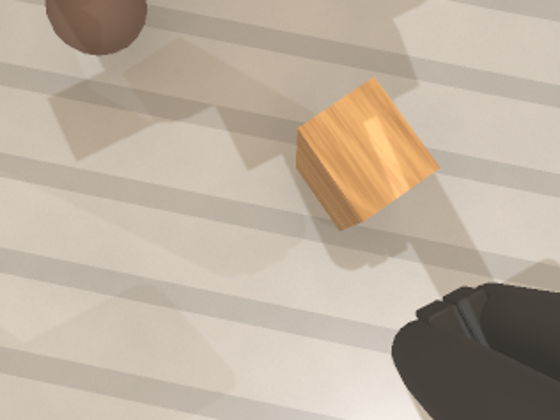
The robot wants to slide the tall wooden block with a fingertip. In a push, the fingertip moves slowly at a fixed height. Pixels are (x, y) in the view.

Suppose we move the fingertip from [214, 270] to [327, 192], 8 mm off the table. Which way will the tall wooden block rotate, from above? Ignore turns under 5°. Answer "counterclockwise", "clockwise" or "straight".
straight
